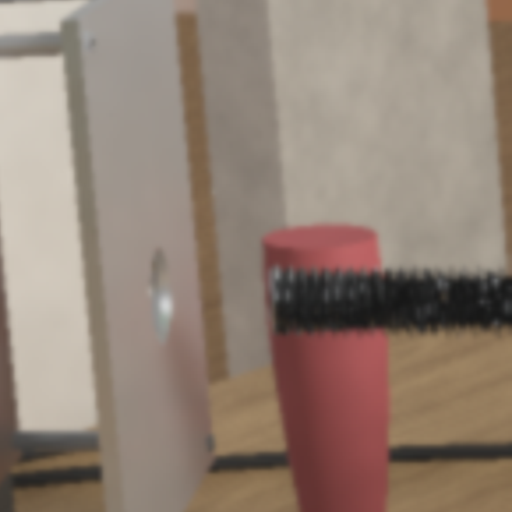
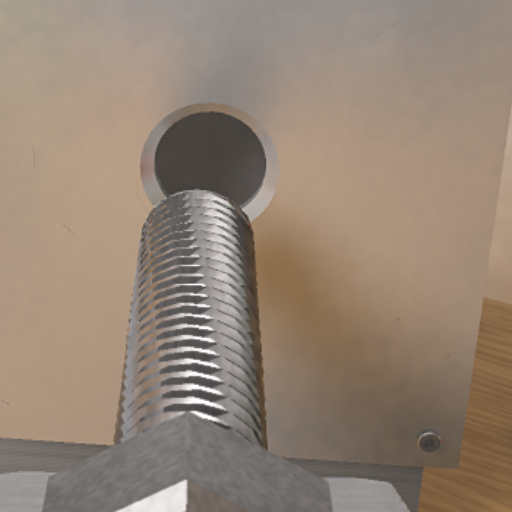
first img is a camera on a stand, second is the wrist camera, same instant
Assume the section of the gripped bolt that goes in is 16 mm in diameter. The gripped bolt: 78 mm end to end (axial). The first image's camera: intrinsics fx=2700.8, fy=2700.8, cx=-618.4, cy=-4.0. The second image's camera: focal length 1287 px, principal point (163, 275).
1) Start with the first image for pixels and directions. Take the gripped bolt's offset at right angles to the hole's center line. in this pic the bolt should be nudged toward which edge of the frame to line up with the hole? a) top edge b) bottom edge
a
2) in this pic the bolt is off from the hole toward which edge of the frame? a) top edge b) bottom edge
b
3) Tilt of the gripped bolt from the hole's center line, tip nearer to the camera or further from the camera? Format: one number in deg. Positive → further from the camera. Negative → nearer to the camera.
-3
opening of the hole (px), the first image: (160, 295)
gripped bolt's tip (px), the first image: (273, 301)
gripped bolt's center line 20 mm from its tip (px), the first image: (369, 301)
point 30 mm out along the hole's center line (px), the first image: (300, 294)
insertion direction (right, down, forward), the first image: [-0.89, 0.06, 0.46]
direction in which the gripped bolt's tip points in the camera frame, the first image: [-0.91, 0.04, 0.41]
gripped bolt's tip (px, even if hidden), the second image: (196, 239)
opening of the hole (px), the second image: (209, 169)
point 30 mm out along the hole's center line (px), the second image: (197, 247)
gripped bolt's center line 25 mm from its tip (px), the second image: (194, 326)
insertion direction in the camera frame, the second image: [0.08, -0.42, 0.90]
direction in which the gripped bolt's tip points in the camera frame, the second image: [0.04, -0.44, 0.90]
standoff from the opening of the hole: 0.0243 m
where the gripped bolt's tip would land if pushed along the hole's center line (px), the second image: (206, 178)
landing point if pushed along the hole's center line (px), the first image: (161, 302)
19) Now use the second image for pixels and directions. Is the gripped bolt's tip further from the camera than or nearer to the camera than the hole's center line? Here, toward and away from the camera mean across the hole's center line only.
further
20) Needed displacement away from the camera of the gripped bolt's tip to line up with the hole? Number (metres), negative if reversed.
-0.0015
